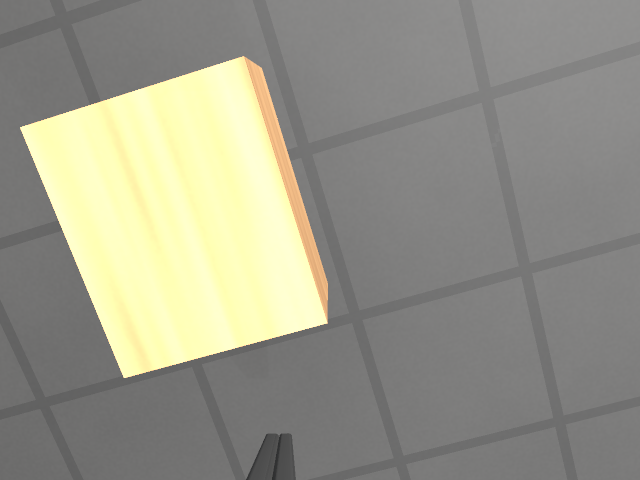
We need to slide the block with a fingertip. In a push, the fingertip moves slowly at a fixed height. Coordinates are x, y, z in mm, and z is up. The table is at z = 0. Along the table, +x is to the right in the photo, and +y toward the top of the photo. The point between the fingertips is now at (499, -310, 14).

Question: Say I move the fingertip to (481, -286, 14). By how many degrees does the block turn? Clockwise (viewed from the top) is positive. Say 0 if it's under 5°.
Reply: 15
